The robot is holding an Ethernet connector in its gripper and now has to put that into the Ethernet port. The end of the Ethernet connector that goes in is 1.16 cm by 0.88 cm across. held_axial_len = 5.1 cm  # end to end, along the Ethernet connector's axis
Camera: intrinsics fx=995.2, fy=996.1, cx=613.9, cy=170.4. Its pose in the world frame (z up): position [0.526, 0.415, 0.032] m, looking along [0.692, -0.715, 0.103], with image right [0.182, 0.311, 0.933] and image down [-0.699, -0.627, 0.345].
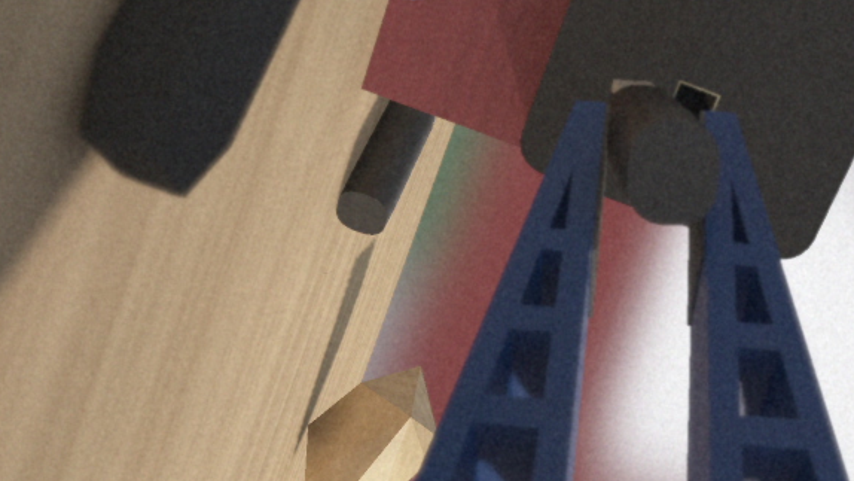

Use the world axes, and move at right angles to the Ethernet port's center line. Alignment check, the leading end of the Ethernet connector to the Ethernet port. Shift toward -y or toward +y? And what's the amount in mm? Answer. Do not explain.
0.2 mm +y
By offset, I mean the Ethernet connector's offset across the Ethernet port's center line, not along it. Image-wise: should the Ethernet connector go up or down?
Down
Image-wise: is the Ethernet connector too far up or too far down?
Too far up
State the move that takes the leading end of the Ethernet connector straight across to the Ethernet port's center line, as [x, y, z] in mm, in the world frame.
[0.1, 0.2, 11.3]
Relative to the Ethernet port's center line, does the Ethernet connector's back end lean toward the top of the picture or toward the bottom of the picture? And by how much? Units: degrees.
6.3 deg up
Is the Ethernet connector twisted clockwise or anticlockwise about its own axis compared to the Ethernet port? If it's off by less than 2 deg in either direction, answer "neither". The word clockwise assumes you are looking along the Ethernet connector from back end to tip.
anticlockwise
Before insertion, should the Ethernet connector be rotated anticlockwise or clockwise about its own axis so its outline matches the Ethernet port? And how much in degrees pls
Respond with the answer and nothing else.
16.9 deg clockwise
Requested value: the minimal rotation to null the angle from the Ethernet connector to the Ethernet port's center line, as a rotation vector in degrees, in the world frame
[-2, -3, 8]
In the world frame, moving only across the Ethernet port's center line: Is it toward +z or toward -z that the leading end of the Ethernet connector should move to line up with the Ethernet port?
+z
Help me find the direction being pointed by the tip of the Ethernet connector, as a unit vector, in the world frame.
[0.80, -0.60, -0.06]
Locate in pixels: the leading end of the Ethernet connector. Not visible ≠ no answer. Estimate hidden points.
(629, 113)
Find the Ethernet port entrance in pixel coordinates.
(686, 120)
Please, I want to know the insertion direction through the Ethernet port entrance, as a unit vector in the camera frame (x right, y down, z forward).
[0.01, -0.31, 0.95]
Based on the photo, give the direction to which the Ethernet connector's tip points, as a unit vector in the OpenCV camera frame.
[-0.09, -0.20, 0.97]
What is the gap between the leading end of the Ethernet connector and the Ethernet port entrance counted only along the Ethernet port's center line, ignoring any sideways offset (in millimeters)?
9.9
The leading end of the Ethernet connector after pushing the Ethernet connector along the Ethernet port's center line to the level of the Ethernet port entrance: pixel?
(629, 99)
